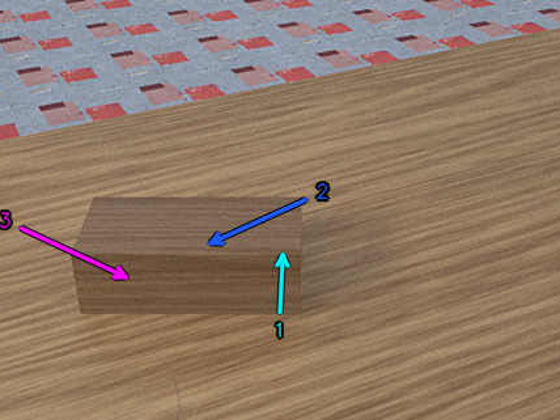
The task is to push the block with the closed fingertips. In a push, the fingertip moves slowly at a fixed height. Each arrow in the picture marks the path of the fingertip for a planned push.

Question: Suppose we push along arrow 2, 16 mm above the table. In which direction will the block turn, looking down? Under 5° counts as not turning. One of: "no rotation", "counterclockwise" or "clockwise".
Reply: clockwise
